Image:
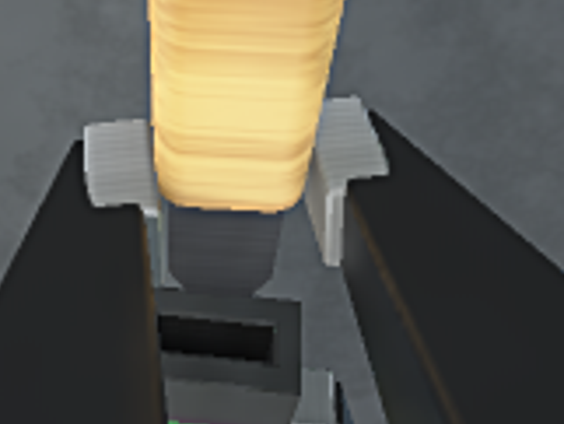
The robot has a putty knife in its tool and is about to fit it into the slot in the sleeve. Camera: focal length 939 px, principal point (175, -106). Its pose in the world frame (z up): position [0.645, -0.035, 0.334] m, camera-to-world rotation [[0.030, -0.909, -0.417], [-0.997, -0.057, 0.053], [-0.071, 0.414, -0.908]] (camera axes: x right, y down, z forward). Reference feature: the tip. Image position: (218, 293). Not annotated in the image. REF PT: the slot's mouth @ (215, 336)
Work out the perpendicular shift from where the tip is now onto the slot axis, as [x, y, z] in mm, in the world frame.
[-0.9, 0.0, 2.1]

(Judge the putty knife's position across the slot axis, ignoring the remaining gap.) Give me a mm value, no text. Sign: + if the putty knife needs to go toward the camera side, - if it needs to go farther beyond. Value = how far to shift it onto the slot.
2.2

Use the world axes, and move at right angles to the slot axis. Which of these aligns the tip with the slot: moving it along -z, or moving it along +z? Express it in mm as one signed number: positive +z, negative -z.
+2.1

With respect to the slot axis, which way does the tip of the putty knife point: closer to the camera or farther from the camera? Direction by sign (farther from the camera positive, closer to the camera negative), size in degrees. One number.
-1

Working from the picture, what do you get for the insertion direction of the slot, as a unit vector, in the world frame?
[-0.92, 0.00, -0.39]

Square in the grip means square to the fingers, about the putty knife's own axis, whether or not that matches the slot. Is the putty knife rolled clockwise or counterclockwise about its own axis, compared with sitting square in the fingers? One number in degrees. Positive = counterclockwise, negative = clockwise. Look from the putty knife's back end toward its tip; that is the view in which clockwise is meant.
-10

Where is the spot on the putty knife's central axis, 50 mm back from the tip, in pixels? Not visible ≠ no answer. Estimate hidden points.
(235, 101)

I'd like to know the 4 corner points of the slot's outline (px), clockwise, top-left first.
(158, 312), (274, 325), (273, 361), (154, 348)

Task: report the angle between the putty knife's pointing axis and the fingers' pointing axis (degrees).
71 deg

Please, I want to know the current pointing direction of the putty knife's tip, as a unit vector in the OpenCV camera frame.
[0.00, 0.69, 0.73]

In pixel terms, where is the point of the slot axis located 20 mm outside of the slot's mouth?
(219, 285)

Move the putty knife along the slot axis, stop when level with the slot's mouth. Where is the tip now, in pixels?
(215, 320)
